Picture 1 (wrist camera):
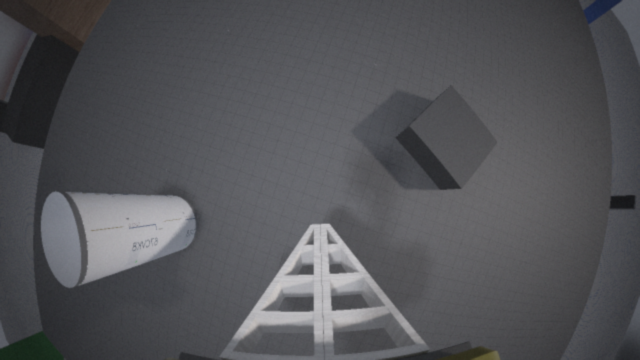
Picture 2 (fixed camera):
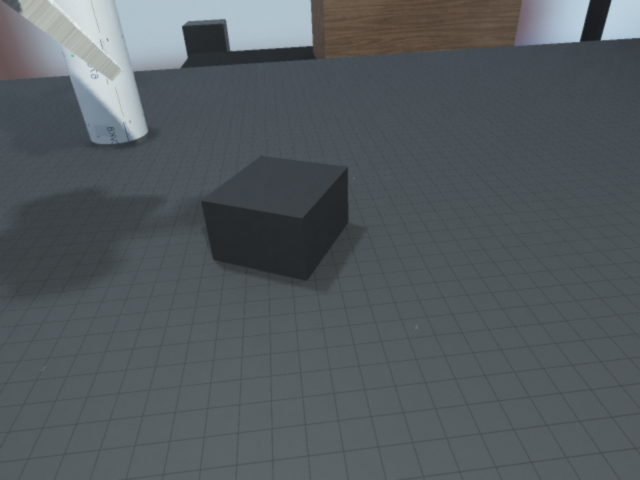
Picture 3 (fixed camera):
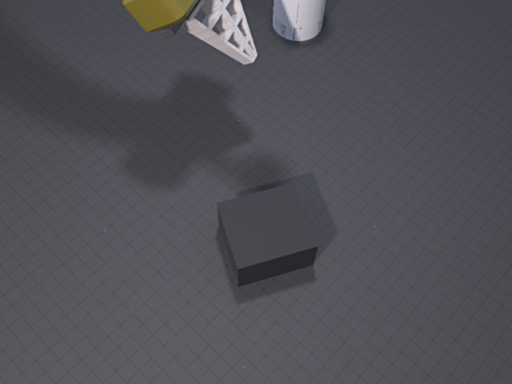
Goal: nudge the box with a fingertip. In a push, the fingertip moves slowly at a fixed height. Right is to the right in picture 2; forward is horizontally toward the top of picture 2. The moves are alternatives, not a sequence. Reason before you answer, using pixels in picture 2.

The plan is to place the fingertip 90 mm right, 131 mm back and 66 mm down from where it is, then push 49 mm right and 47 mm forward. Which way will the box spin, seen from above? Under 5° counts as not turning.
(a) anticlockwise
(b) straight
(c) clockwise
Center of mass: (281, 212)
Path: (237, 272) to (338, 219)
Looking along the push, its line passes 31 mm right of the center of mass.
Pushing on the right turns it counterclockwise.
Answer: a

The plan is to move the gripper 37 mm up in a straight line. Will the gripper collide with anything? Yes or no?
Path of the gripper's tip: (116, 74) to (99, 11)
Height above the table: 86 mm to 122 mm
Nothing is in the way.
Answer: No

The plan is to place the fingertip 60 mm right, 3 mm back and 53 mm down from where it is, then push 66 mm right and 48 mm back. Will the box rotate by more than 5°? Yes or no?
Center of mass: (281, 212)
Path: (220, 149) to (313, 174)
Looking along the push, its line passes 29 mm left of the center of mass.
Pushing on the left turns it clockwise.
Answer: Yes

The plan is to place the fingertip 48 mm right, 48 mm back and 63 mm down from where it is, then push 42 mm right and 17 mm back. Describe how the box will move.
Center of mass: (281, 212)
Path: (191, 191) to (253, 202)
The line of the push goes through the center of mass.
That leaves almost no lever to turn it.
Answer: It slides along with almost no turn.

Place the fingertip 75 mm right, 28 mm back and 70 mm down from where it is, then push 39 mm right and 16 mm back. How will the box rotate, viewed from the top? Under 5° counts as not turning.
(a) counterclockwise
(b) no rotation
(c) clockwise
Center of mass: (281, 212)
Path: (239, 187) to (296, 196)
Looking along the push, its line passes 29 mm left of the center of mass.
Pushing on the left turns it clockwise.
Answer: c

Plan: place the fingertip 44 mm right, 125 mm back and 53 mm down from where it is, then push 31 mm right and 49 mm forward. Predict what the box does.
Center of mass: (281, 212)
Path: (139, 246) to (223, 197)
Looking along the push, its line passes 25 mm left of the center of mass.
Pushing on the left turns it clockwise.
Answer: It slides, and turns clockwise by about 15° (seen from above).

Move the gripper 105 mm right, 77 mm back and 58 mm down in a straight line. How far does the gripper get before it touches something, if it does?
Path of the gripper's tip: (116, 74) to (276, 203)
Height above the table: 86 mm to 27 mm
After 109 mm, a finger hits the box at (230, 178).
Answer: About 109 mm
